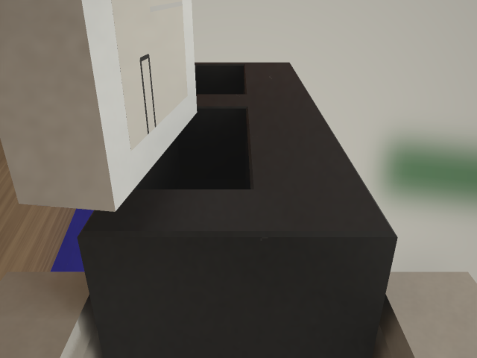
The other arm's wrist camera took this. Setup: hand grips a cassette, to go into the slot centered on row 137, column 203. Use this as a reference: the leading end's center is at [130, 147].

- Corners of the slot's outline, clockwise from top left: [175, 106], [246, 106], [250, 188], [134, 188]
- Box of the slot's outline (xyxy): [134, 106, 250, 188]
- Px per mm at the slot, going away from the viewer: 1.8
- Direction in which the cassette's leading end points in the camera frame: [0.00, 0.89, 0.45]
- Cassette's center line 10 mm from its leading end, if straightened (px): [122, 82]
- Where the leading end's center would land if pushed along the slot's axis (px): [134, 176]
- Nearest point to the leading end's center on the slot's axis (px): [202, 113]

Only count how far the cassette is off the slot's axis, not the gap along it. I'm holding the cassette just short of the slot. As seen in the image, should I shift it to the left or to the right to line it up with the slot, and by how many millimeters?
To the right, 13 mm

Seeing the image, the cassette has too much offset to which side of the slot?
The left

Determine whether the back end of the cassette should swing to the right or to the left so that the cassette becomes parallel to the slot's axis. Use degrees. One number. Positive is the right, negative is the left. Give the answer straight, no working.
0

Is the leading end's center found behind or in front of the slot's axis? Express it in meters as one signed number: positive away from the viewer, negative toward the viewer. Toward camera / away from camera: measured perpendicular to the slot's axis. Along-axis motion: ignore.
-0.016

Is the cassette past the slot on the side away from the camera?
No

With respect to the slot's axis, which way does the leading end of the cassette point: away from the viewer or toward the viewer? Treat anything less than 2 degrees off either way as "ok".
ok

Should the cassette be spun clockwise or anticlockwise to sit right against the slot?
anticlockwise

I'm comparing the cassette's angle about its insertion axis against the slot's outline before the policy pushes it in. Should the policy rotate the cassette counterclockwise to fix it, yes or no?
Yes.
